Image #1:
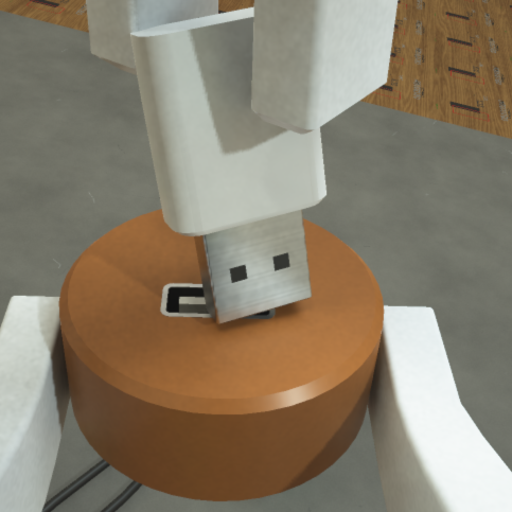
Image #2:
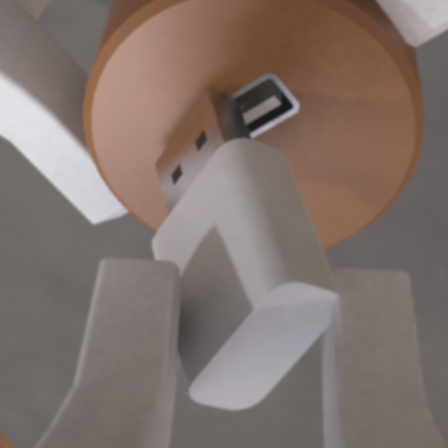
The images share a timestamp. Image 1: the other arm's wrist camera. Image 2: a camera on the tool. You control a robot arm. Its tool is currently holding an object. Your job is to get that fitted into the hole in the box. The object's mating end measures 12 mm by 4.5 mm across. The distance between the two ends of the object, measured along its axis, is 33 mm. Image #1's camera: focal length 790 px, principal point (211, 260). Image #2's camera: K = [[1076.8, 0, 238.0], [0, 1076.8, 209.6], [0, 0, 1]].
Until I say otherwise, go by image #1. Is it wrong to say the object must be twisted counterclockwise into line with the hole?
Yes
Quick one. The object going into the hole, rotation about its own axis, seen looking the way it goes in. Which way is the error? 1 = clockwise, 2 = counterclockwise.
2
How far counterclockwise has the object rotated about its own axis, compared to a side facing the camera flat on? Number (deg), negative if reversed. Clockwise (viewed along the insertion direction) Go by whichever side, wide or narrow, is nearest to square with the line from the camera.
18
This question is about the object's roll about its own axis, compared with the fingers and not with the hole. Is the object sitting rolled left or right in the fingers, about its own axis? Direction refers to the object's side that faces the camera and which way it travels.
left
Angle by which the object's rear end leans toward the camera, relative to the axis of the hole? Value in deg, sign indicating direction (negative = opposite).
-14
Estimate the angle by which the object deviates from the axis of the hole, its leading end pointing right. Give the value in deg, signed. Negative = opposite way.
10
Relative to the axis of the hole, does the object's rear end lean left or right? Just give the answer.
left
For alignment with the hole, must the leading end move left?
yes
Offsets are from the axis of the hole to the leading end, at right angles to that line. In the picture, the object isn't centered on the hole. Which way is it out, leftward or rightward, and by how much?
Rightward, 5.0 mm
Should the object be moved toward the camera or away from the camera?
away from the camera
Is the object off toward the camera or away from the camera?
toward the camera
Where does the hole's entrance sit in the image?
(218, 300)
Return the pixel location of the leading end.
(259, 304)
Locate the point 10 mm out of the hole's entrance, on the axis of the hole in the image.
(219, 234)
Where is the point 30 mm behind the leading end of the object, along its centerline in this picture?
(222, 49)
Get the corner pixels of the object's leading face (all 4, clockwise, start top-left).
(206, 311), (297, 284), (313, 298), (218, 326)
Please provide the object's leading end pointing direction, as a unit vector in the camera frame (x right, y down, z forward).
[0.15, 0.91, 0.39]
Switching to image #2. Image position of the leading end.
(195, 132)
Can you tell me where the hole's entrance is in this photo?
(239, 117)
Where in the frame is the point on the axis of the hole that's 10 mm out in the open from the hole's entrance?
(234, 168)
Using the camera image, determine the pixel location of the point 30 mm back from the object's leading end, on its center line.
(256, 324)
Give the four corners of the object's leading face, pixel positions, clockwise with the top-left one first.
(206, 87), (238, 100), (185, 174), (153, 163)
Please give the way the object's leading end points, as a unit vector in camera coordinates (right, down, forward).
[-0.22, -0.67, 0.70]
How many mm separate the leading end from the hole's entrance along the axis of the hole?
1.1 mm
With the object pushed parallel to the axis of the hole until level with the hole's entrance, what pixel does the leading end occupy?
(196, 126)
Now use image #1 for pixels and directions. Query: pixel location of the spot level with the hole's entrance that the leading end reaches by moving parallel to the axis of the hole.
(258, 311)
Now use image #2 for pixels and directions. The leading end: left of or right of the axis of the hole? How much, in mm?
left, 4.9 mm
